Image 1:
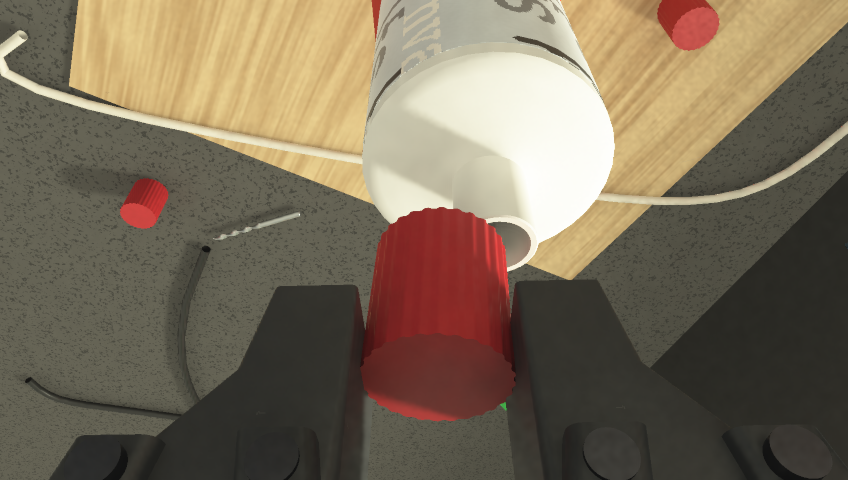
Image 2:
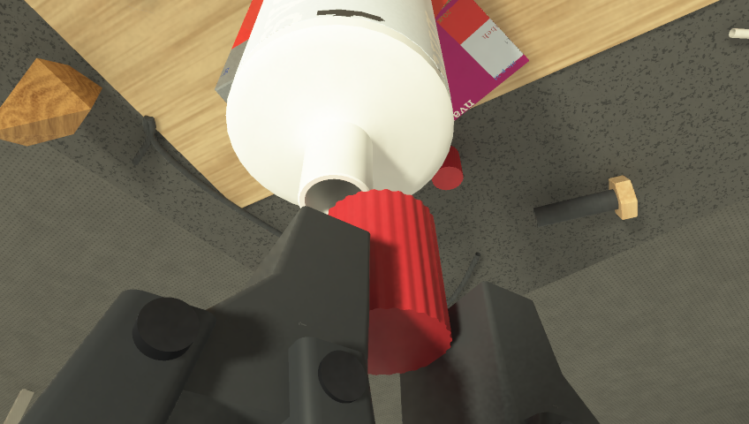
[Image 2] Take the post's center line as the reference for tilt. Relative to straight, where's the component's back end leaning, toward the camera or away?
It's leaning away from the camera.
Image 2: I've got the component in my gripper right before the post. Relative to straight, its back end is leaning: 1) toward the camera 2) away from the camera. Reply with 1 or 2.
2
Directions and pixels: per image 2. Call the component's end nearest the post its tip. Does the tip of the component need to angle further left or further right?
Further right
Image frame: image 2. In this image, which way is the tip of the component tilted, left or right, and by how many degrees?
Left, 2 degrees
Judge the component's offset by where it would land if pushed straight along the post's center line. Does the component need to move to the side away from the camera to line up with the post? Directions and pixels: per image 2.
No
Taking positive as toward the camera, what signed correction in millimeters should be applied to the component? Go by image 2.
+4.1 mm
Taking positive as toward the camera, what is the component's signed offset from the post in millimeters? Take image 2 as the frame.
-4.1 mm
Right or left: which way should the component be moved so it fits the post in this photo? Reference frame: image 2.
left
